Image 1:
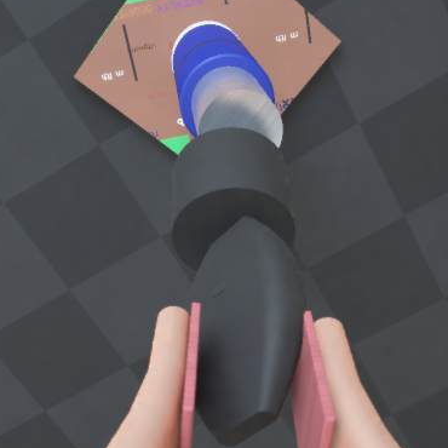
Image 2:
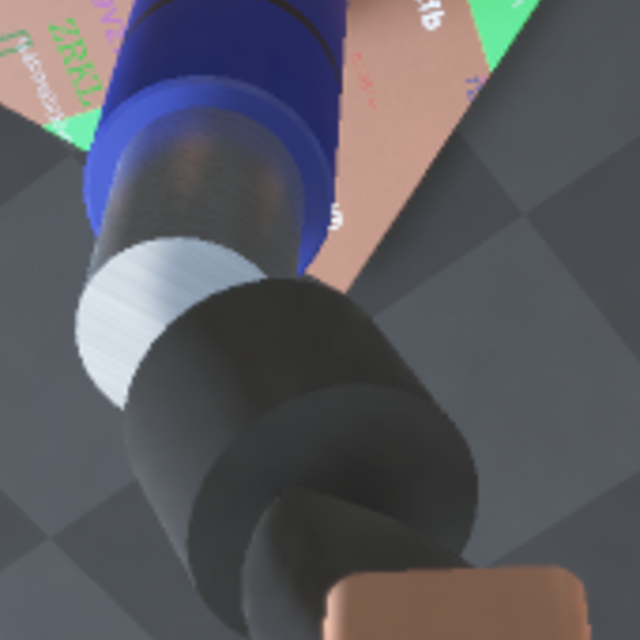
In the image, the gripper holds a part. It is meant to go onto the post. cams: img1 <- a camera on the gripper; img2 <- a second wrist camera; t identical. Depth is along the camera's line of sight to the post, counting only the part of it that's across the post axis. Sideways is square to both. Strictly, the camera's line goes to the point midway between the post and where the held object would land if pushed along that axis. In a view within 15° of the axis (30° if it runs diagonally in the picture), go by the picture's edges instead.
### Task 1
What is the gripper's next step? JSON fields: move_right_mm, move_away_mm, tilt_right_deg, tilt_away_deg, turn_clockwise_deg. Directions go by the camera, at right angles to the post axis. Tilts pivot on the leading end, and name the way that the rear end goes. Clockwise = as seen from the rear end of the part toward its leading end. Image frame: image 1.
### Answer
{"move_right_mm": 5.5, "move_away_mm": -5.1, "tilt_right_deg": 10, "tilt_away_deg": -18, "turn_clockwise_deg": 0}

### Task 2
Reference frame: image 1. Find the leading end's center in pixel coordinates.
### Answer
(229, 174)

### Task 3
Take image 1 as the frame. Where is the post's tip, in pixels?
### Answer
(240, 132)

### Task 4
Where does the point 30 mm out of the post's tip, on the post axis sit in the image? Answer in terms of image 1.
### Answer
(259, 174)

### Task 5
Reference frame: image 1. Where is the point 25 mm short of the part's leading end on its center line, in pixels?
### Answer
(234, 255)

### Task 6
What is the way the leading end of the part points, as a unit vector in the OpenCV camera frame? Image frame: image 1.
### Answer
[-0.01, -0.72, 0.69]

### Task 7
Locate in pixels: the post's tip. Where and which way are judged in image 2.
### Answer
(184, 336)

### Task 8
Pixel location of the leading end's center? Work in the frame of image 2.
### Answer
(261, 407)

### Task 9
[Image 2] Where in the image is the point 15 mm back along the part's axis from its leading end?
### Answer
(317, 493)

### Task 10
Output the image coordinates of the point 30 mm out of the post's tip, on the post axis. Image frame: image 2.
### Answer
(151, 517)

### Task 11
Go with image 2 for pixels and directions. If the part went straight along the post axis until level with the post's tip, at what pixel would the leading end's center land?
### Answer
(266, 361)

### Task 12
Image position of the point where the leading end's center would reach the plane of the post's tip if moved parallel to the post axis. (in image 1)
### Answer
(225, 162)
